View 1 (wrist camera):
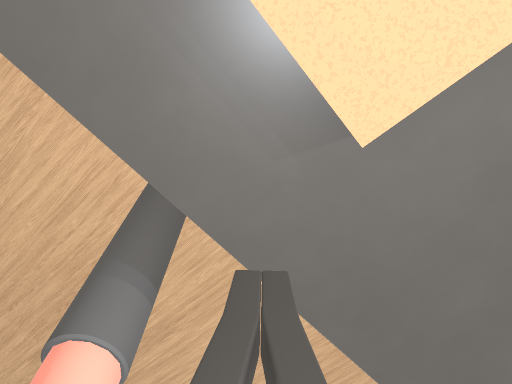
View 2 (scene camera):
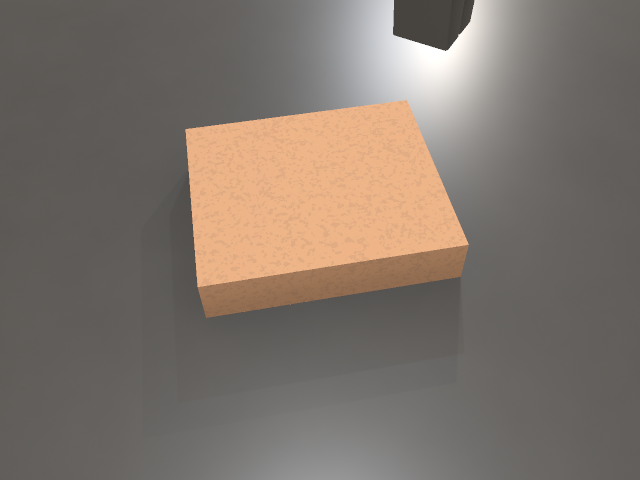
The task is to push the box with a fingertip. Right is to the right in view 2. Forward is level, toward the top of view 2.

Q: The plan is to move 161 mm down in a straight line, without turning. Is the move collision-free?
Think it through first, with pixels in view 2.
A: Path of the gripper's tip: (432, 27) to (392, 334)
Height above the table: 190 mm to 29 mm
Nothing is in the way.
Answer: Yes.
